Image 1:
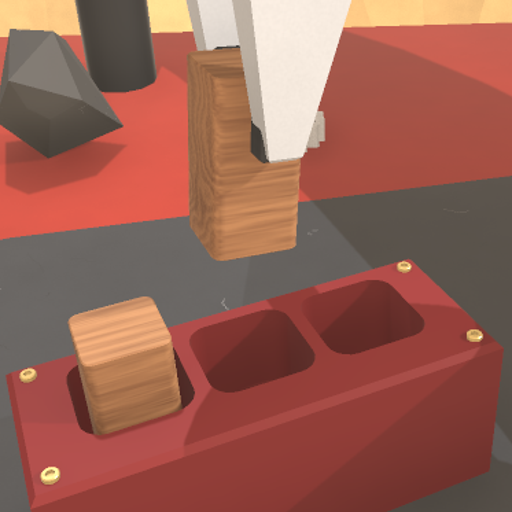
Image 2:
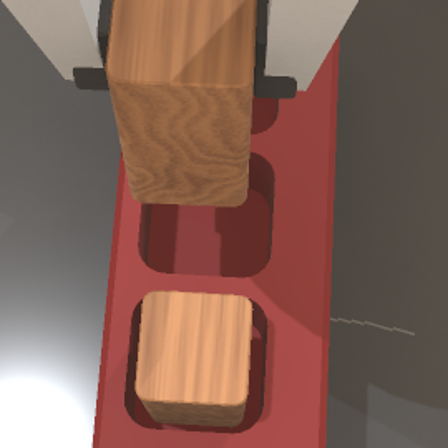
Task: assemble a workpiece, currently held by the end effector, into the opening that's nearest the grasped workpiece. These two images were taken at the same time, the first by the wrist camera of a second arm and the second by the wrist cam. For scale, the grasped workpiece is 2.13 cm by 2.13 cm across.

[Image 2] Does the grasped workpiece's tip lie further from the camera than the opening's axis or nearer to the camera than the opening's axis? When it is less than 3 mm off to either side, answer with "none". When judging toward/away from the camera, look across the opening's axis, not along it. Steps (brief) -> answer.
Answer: Image 2: lower end at [191, 152], opening at [207, 211]
Image 1: lower end at [241, 235], opening at [251, 348]
Let g be the gap along the axis, d the offset away from image 2's camera, and s the offset to the right in image 2
s ≈ -2.4 mm
In image 2 it looks 10.9 mm out along the axis: 0.29 g + 0.96 d + 0.02 s = 10.9
In image 1 it looks 27.5 mm out along the axis: 0.78 g + 0.27 d - 0.57 s = 27.5
Solving: g = 33.0 mm, d = 1.4 mm
Answer: none
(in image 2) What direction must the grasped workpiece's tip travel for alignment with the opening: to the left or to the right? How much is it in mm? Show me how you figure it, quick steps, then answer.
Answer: Lower end at [191, 152], opening at [207, 211]
Gap along the axis ≈ 33.2 mm
Pushed straight in, it lands at [195, 206]
Its miss has a component of 11.1 px to the left
Scale that way ≈ 4.63 px/mm
Offset = 11.1 / 4.63 = 2.4 mm
Answer: 2.4 mm right
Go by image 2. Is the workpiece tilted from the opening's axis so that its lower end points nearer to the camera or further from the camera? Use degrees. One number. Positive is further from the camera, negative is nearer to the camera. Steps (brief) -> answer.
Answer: Lower end at [191, 152]
30 mm back along its center line: [186, 68]
If it were straight, that would be at [186, 86]
The difference has a component of 17.9 px further from the camera
At about 5.83 px/mm, that's 17.9 / 5.83 = 3.1 mm
Its top leans asin(3.1 / 30) = 6° that way, so its lower end points nearer to the camera
Answer: -6
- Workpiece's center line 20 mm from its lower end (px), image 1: [243, 159]
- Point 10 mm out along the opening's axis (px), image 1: [248, 317]
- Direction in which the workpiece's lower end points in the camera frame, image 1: [-0.05, 0.88, 0.47]
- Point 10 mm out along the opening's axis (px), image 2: [206, 197]
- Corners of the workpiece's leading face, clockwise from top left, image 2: [138, 99], [251, 104], [246, 208], [129, 203]
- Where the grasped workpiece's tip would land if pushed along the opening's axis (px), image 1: [251, 341]
